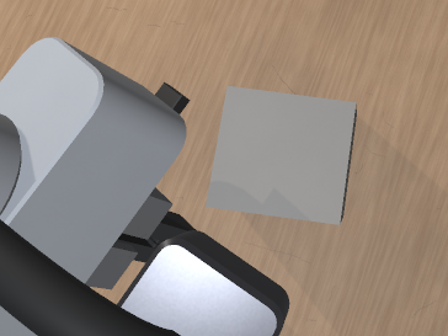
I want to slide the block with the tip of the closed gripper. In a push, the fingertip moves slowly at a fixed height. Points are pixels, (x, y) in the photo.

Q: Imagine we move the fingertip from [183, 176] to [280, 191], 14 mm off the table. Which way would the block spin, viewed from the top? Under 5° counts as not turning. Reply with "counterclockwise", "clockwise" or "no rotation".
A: counterclockwise
